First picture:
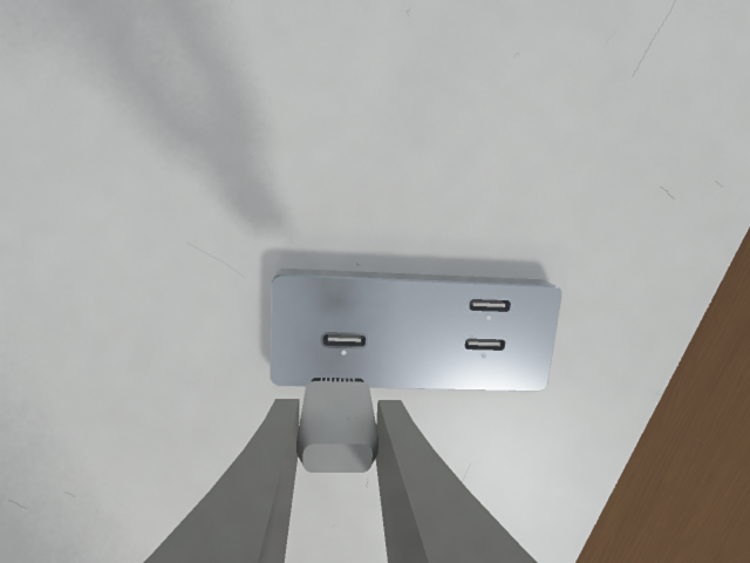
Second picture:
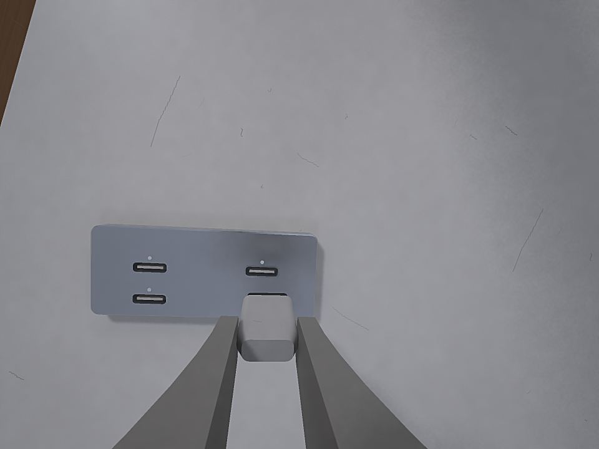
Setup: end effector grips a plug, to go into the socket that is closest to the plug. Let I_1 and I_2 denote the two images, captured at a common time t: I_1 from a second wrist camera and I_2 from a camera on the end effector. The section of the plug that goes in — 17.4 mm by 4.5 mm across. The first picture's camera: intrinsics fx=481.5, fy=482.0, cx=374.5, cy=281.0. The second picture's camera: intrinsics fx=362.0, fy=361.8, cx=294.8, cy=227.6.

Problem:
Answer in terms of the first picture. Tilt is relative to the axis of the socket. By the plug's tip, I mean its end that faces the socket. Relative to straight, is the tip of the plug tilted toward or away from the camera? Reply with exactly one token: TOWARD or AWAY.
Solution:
AWAY
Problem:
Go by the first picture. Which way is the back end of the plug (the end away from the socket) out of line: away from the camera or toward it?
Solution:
Toward it
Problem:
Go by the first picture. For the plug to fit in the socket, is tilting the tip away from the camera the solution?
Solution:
No
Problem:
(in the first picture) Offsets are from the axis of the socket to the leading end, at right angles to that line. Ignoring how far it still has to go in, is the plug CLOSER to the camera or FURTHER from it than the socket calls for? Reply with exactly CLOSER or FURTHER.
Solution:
CLOSER
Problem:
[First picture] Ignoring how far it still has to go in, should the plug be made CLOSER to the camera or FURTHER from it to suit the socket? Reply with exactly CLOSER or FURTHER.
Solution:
FURTHER
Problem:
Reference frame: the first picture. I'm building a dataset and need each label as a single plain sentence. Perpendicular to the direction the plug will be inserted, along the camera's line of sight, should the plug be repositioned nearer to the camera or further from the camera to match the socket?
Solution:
It should be repositioned further from the camera.
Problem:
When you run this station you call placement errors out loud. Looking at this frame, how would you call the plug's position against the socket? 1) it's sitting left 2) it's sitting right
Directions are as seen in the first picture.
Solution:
1
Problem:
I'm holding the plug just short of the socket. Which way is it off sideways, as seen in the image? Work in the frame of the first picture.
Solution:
Left.
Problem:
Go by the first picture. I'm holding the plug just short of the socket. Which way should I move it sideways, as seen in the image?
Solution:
Right.
